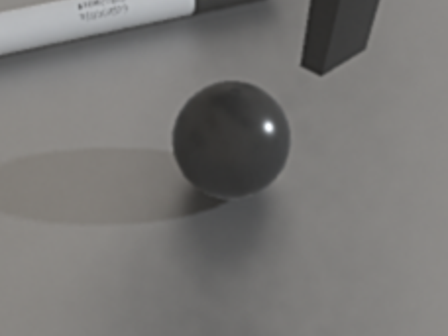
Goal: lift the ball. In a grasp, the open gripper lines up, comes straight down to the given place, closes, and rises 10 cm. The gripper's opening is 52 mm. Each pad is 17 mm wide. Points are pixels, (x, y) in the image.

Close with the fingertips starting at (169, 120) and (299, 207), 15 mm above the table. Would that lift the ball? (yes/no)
yes
